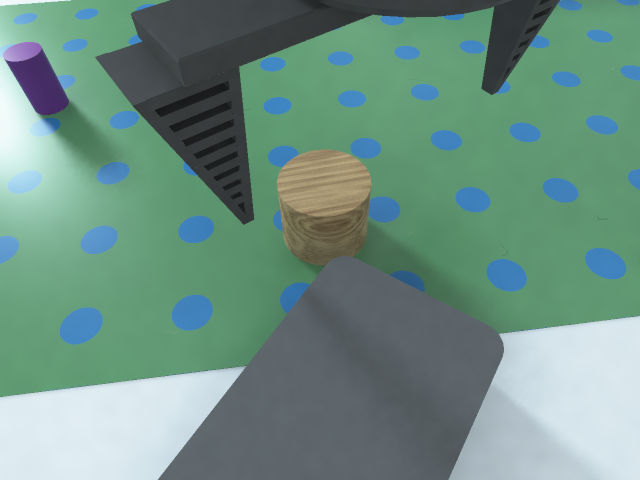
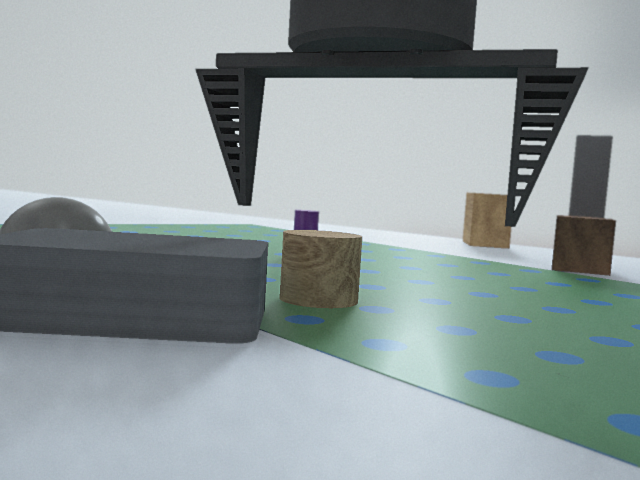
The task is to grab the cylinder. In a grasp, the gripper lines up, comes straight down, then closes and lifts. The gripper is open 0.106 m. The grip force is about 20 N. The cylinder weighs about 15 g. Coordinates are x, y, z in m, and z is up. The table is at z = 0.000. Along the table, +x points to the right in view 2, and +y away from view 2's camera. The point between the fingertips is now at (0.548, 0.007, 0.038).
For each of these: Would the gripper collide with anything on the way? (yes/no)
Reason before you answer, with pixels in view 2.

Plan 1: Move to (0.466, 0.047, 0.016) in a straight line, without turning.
Path of the gripper's tip: (367, 215) to (184, 246)
Height above the table: 0.038 m to 0.016 m
After 0.059 m, a finger hits the cylinder at (359, 247).
Answer: yes
